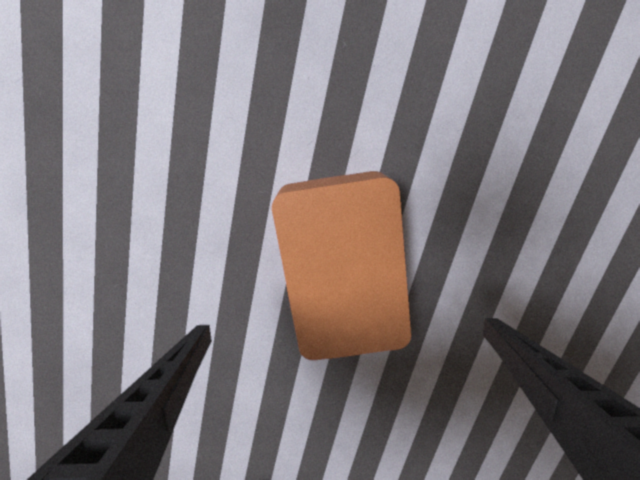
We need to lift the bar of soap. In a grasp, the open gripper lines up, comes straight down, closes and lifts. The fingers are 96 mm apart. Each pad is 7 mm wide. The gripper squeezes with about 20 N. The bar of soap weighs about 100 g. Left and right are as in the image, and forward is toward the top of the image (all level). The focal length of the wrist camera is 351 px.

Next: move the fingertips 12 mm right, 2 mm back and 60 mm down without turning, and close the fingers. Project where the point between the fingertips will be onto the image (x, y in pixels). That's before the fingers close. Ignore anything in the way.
(359, 268)

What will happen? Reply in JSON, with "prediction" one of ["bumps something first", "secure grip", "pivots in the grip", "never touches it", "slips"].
{"prediction": "secure grip"}
